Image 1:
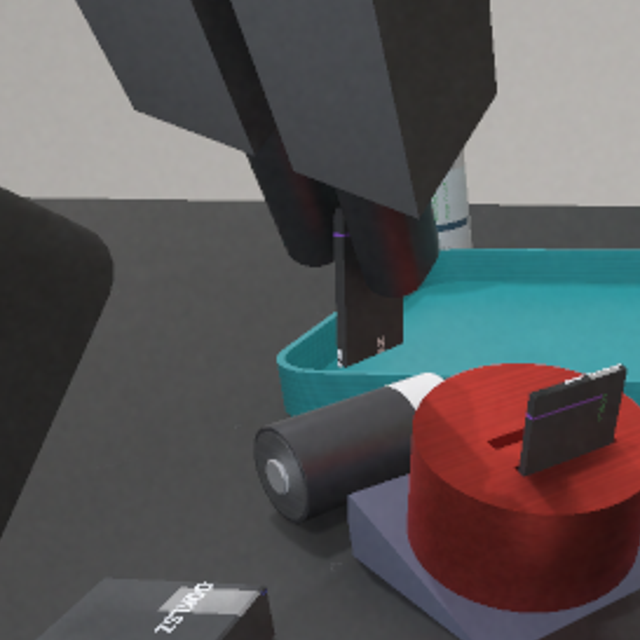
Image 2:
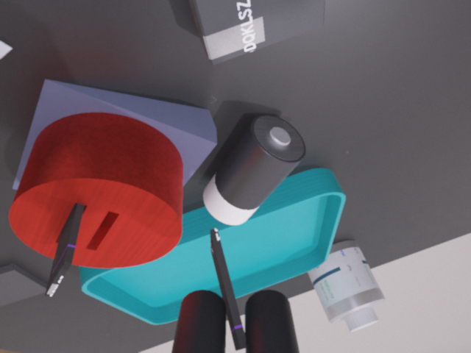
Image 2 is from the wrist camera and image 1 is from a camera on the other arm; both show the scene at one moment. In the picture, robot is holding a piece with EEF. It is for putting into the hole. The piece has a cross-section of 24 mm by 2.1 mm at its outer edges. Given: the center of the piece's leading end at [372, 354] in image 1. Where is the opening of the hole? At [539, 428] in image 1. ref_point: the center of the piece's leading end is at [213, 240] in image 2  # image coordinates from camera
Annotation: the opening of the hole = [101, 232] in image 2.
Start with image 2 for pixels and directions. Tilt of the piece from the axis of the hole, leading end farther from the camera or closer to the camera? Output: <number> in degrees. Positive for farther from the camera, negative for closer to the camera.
-13

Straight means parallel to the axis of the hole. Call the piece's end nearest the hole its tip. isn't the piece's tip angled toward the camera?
yes

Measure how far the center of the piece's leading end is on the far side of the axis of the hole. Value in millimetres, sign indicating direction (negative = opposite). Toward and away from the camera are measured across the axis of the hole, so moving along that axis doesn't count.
-14

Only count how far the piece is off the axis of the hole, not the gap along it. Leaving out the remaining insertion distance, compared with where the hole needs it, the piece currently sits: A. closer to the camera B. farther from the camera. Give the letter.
A

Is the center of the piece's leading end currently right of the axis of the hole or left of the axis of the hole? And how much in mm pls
Right, 35 mm

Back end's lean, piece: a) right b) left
a

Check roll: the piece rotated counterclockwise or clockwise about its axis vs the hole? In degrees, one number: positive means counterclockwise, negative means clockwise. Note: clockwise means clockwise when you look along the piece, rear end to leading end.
31
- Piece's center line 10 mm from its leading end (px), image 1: [371, 308]
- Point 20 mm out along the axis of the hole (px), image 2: [92, 289]
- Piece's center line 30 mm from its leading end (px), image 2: [239, 341]
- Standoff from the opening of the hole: 10 mm
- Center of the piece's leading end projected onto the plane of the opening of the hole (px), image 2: [212, 214]
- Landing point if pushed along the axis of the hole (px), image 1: [371, 392]

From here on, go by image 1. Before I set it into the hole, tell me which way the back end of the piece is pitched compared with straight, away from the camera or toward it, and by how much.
Away from the camera by 19°

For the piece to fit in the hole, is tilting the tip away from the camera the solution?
Yes
